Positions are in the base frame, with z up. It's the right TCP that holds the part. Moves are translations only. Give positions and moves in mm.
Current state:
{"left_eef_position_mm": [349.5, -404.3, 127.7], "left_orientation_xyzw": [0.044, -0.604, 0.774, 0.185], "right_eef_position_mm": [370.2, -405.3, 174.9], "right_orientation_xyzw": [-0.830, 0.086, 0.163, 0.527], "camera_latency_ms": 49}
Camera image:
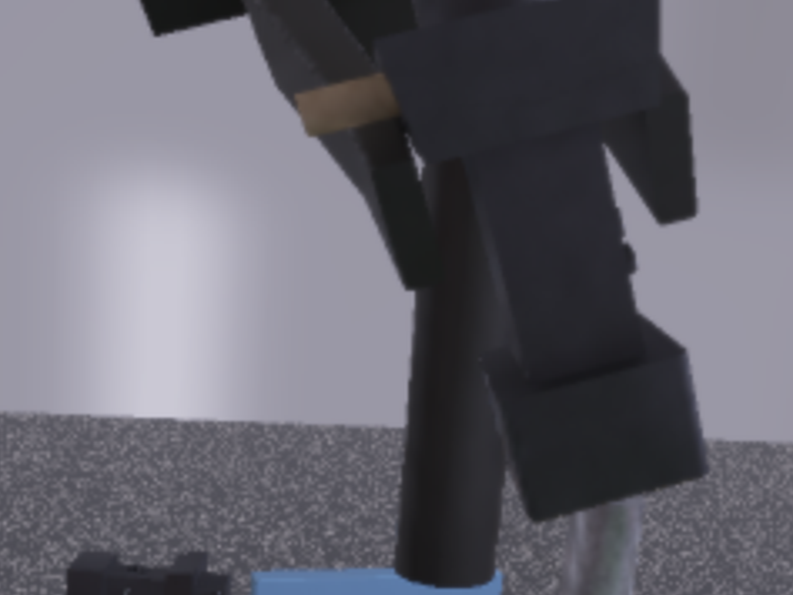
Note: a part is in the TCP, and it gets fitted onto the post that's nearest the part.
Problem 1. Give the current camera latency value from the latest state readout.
49 ms
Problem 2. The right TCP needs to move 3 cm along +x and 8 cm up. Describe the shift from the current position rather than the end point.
[30.0, 0.0, 80.0]
